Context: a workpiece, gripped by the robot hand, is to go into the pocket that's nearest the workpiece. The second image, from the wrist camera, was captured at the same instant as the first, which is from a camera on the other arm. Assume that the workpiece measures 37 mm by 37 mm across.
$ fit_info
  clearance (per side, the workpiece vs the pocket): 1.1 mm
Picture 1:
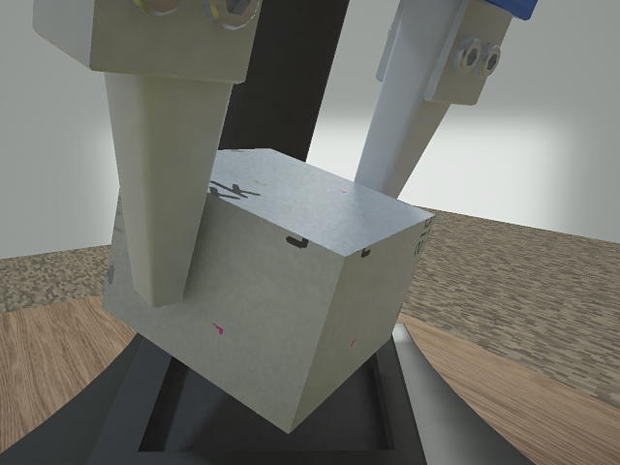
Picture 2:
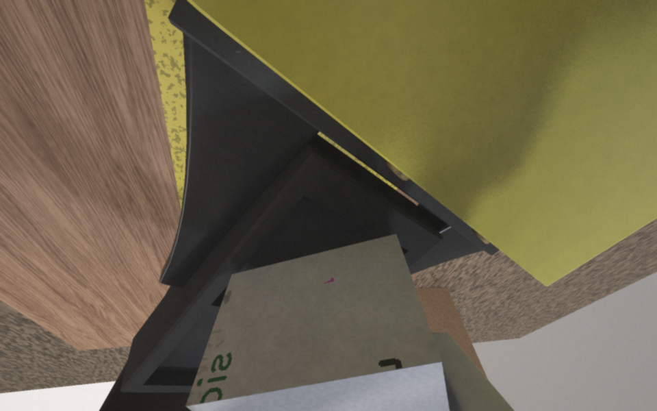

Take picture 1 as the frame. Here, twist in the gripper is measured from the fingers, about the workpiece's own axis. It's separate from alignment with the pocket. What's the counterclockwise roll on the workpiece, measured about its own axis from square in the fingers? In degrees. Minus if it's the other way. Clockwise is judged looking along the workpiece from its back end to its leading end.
12.2
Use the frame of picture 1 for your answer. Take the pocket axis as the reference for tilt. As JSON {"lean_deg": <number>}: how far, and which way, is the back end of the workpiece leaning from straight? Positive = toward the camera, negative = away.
{"lean_deg": -4.0}
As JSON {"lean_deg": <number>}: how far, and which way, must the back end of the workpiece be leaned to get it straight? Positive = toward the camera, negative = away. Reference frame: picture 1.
{"lean_deg": 4.0}
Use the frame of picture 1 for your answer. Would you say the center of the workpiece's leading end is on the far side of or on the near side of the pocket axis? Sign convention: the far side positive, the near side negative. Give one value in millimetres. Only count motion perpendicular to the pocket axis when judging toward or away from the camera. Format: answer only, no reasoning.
-1
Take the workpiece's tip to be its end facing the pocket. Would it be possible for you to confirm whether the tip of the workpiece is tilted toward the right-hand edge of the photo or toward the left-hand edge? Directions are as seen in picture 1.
It is tilted toward the left-hand edge.
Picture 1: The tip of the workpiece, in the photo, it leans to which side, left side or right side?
left
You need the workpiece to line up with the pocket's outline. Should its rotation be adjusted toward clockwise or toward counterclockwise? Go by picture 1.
It should be adjusted toward counterclockwise.
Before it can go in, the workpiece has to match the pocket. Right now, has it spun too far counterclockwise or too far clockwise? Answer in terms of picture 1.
clockwise
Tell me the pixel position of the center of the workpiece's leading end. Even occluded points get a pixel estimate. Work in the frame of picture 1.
(259, 324)
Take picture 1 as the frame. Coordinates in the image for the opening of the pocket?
(273, 365)
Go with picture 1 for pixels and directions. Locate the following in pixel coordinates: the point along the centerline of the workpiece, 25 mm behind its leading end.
(295, 192)
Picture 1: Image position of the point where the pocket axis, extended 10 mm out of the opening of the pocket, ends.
(272, 320)
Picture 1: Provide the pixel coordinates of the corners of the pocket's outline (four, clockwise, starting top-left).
(189, 307), (366, 306), (395, 450), (137, 451)
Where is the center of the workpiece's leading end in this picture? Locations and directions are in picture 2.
(334, 307)
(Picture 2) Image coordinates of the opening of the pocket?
(315, 276)
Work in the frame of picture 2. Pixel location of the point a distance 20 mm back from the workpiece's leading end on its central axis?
(339, 396)
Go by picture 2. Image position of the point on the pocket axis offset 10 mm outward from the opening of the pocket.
(325, 308)
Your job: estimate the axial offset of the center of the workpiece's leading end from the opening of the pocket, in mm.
10 mm
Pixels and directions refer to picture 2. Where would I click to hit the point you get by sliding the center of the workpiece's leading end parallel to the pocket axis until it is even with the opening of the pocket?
(324, 276)
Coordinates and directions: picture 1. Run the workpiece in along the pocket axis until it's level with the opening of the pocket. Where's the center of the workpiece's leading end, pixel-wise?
(261, 368)
